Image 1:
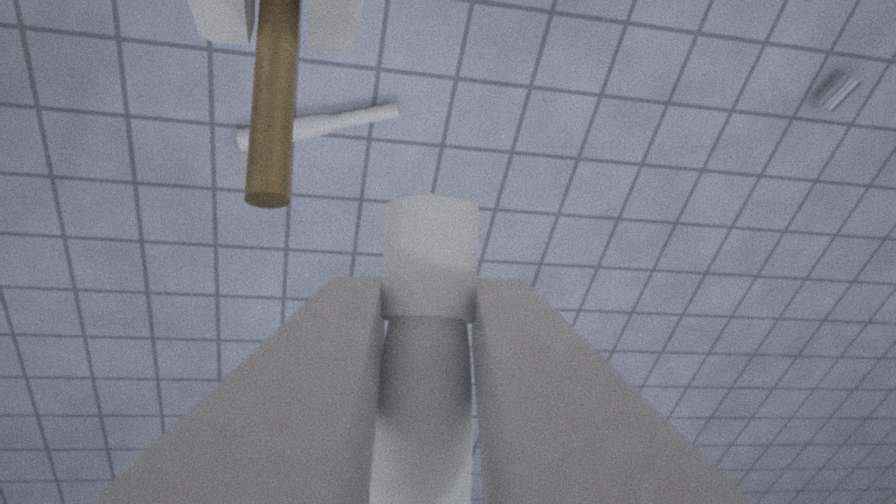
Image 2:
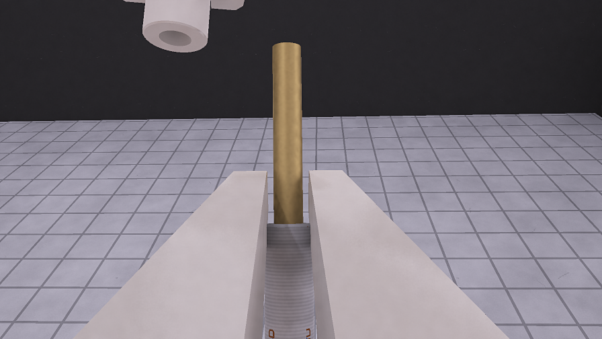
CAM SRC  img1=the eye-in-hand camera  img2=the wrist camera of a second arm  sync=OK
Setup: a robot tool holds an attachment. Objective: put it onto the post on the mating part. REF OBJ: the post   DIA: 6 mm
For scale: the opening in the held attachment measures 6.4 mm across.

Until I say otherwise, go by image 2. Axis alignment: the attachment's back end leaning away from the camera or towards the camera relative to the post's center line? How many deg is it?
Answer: Away, 7.2°
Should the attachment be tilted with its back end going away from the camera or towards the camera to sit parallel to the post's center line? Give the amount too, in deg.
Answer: Towards, 7.2°
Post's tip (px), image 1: [266, 200]
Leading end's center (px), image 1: [432, 205]
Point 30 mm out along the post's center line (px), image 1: [252, 426]
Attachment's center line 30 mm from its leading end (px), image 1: [423, 430]
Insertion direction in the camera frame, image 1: [-0.02, -0.95, 0.31]
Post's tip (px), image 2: [286, 47]
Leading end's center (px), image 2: [175, 38]
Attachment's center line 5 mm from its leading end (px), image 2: [177, 16]
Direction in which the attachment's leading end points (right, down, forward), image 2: [-0.02, 0.98, -0.21]
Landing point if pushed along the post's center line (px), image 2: [175, 43]
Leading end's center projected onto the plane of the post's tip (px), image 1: [432, 199]
